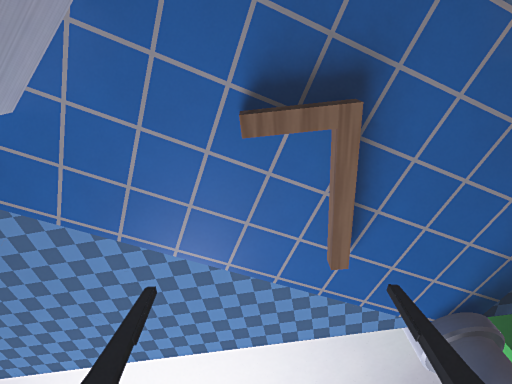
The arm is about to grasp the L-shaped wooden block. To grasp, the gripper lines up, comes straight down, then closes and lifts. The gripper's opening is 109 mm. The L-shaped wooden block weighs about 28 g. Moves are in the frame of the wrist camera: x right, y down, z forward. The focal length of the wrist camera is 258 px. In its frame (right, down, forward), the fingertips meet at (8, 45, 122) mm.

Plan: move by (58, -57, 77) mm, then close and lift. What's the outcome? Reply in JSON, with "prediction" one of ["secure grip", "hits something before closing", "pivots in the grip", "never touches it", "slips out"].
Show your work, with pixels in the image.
Open fingertips: (271, 176) and (411, 176)
Their height above the table: 6 mm
Way in: clear.
The fingers overlap it by 8 mm from their tips.
Width at the pads: 15 mm
Once gripped, the pads press on it about 5° from head-on.
Weight: about 28 g
Center of mass: (326, 174), 12 mm horizontally from the middle of where it's gripped
The pads can hold that.
Answer: {"prediction": "secure grip"}

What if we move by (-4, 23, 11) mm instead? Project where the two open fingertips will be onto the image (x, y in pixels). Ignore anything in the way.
(156, 326) and (367, 324)

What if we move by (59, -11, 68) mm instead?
(272, 239) and (419, 238)
